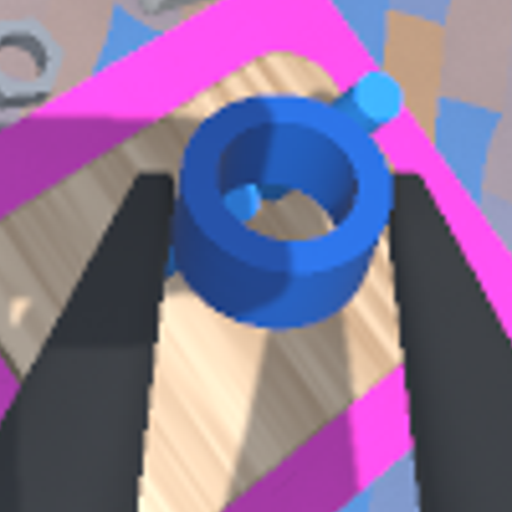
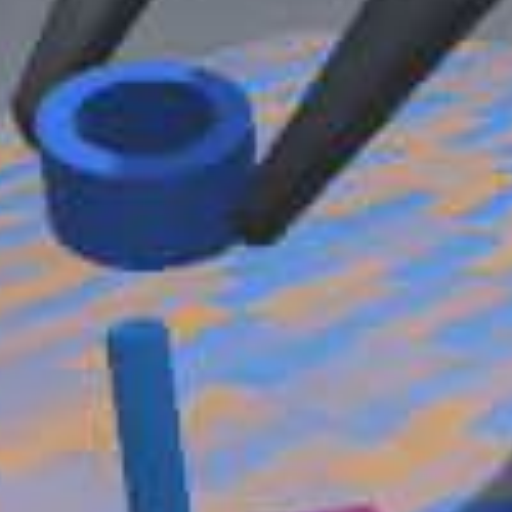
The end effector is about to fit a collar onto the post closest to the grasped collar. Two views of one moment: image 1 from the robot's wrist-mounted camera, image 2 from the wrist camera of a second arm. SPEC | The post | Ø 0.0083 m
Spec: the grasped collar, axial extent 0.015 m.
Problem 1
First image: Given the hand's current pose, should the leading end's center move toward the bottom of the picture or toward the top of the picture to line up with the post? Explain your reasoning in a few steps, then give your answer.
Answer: Leading end at (271, 239), post at (232, 197)
Gap along the axis ≈ 13.6 mm
Pushed straight on, it lands at (237, 261)
Its miss has a component of 63.9 px toward the bottom of the picture
Scale that way ≈ 6.57 px/mm
Offset = 63.9 / 6.57 = 9.7 mm
So: up
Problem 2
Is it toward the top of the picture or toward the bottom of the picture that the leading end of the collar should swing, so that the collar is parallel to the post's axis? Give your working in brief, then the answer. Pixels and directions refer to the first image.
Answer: Leading end at (271, 239)
10 mm back along its center line: (281, 200)
If it were straight, that would be at (297, 221)
The difference has a component of 20.9 px toward the top of the picture
At about 7.23 px/mm, that's 20.9 / 7.23 = 2.9 mm
Its tail end leans asin(2.9 / 10) = 17° that way, so its leading end points toward the bottom of the picture
So: up
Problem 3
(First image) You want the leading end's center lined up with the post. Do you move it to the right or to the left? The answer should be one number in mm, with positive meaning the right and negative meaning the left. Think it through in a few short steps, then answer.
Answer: Leading end at (271, 239), post at (232, 197)
Gap along the axis ≈ 13.6 mm
Pushed straight on, it lands at (237, 261)
Its miss has a component of 6.4 px to the right
Scale that way ≈ 6.41 px/mm
Offset = 6.4 / 6.41 = 1.0 mm
So: -1.0
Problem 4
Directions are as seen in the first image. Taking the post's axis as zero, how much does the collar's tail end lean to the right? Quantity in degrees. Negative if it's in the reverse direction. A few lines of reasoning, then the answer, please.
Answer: Leading end at (271, 239)
10 mm back along its center line: (281, 200)
If it were straight, that would be at (297, 221)
The difference has a component of 14.4 px to the left
At about 7.0 px/mm, that's 14.4 / 7.0 = 2.1 mm
Its tail end leans asin(2.1 / 10) = 12° that way, so its leading end points to the right
So: -12
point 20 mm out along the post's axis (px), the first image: (281, 159)
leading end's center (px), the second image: (154, 210)
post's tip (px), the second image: (135, 327)
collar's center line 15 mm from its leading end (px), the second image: (145, 116)
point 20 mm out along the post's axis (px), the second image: (117, 182)
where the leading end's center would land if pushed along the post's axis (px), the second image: (166, 305)
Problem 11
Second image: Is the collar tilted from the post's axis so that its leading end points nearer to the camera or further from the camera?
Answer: further
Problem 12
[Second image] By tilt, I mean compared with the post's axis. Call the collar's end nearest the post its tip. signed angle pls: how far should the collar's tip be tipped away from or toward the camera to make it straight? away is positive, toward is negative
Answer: -21°
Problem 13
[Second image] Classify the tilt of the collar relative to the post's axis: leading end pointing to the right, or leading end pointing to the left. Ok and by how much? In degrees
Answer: left, 1 deg
